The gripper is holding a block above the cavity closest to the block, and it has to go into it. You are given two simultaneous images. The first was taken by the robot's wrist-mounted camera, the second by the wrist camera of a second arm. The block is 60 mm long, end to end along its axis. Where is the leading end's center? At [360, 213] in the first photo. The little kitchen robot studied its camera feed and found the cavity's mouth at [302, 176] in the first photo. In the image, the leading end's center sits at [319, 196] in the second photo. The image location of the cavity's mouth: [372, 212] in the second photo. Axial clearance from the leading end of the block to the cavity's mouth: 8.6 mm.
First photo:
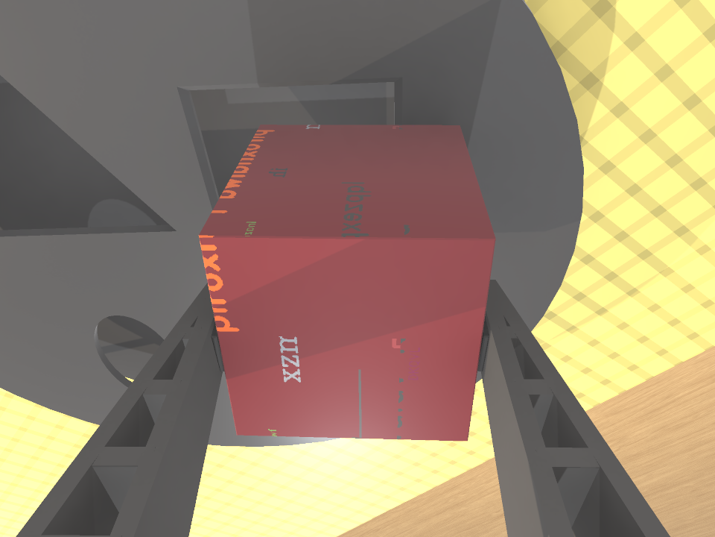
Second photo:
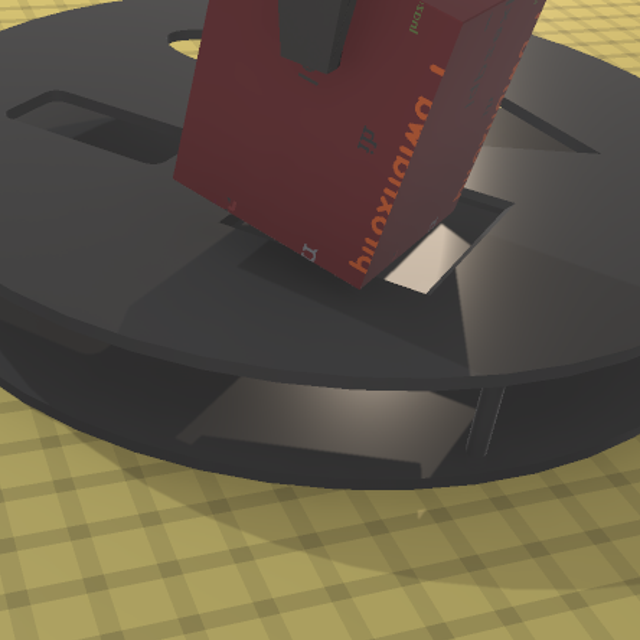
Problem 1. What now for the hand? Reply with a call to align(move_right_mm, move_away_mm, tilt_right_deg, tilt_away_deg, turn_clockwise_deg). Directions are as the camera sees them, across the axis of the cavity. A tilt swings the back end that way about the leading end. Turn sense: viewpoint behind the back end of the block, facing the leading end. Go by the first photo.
align(-17.8, -5.4, 3, 11, -2)
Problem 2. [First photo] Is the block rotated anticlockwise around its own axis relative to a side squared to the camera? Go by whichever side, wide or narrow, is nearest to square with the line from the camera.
Yes
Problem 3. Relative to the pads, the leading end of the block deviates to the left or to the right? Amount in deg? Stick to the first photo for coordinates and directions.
2 deg right
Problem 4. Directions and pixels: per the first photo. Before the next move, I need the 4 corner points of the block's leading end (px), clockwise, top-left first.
[260, 124], [459, 124], [445, 289], [278, 286]
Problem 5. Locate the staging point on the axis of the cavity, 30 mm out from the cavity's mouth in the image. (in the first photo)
[292, 244]
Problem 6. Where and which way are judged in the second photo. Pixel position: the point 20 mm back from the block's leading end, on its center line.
[344, 120]
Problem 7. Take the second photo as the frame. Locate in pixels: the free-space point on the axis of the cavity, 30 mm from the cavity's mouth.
[390, 95]
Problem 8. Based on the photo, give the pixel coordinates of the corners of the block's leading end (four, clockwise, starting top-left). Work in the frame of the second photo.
[172, 179], [286, 117], [453, 211], [359, 290]
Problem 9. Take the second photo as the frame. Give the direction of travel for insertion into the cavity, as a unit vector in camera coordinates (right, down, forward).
[-0.06, 0.71, 0.71]
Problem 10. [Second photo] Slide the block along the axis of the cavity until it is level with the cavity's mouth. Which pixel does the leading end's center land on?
[315, 228]
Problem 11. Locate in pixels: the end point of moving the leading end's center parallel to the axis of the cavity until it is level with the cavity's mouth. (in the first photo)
[360, 195]
